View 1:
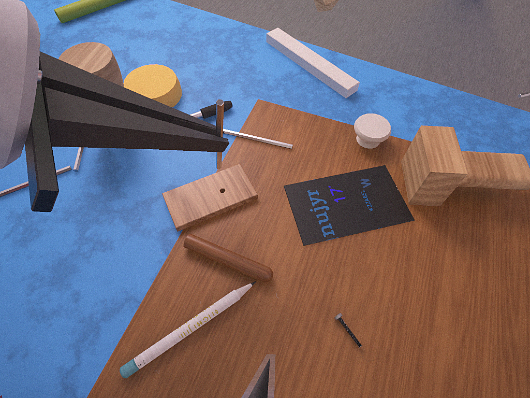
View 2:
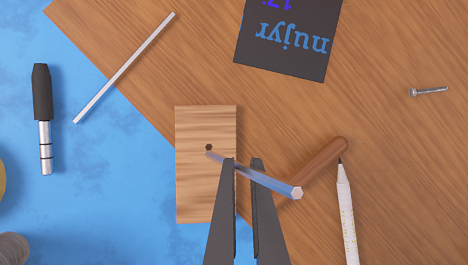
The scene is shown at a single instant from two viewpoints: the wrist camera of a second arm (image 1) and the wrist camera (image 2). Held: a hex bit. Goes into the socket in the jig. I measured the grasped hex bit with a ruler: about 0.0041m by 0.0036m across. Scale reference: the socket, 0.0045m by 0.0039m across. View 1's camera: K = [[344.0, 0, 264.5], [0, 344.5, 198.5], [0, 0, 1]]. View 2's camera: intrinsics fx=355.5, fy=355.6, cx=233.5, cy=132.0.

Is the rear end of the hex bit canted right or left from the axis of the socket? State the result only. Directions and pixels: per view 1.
Right

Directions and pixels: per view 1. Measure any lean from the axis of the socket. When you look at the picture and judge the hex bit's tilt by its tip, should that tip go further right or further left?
The tip should go further right.

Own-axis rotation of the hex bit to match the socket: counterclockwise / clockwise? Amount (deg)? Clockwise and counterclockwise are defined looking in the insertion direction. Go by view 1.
Unclear from this view: somewhere between 21° clockwise and 11° counterclockwise. A closer look or another angle would help.

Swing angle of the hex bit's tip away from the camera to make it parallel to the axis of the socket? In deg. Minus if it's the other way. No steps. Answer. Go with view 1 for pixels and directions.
-14

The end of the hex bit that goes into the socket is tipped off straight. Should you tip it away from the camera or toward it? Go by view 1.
toward

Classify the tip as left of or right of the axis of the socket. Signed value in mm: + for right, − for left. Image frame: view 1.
0.2
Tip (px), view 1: (218,167)
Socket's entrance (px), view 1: (222,190)
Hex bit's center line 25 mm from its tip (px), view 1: (219,151)
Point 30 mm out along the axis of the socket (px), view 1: (218,167)
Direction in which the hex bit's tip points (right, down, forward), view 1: [-0.13, 0.32, 0.94]
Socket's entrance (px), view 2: (209,147)
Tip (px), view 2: (208,154)
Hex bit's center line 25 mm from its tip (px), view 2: (226,162)
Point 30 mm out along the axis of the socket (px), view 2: (211,155)
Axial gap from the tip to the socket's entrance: 28.5 mm
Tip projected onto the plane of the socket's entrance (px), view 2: (206,146)
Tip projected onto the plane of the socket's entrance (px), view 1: (222,188)
